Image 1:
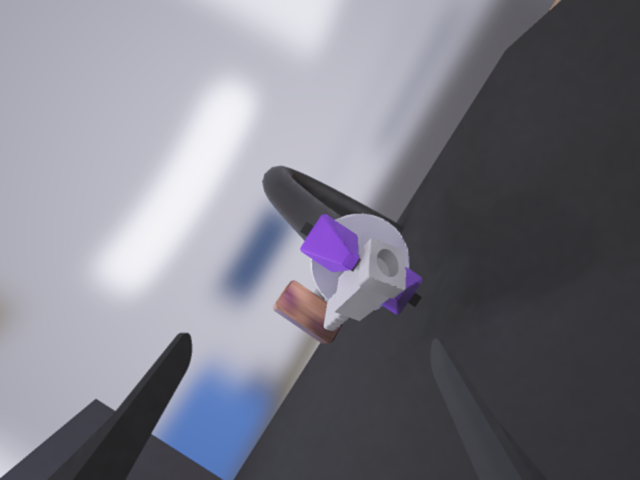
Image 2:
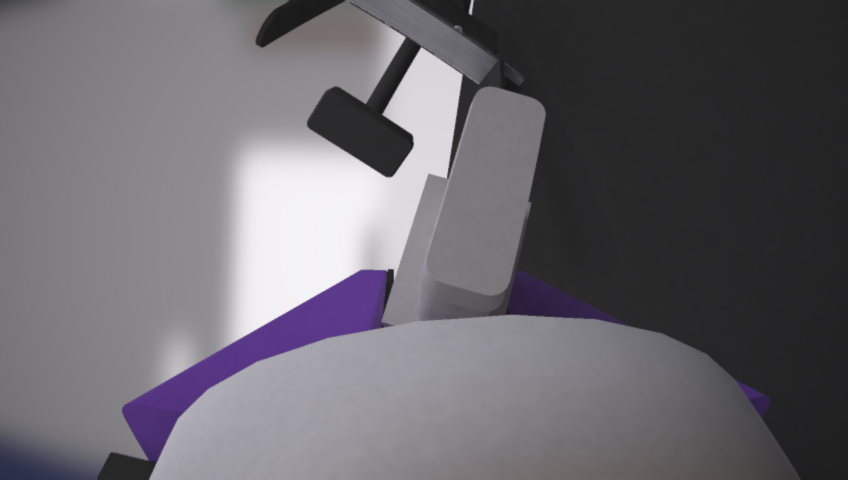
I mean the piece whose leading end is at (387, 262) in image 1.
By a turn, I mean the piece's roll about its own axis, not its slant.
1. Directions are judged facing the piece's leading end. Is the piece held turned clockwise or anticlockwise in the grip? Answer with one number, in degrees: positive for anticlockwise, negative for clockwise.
+15.8
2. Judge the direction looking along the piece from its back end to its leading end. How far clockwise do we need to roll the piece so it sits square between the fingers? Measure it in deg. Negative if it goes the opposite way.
-15.8
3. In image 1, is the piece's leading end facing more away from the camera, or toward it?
toward
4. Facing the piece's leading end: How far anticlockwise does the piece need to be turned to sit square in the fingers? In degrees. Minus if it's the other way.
-15.8
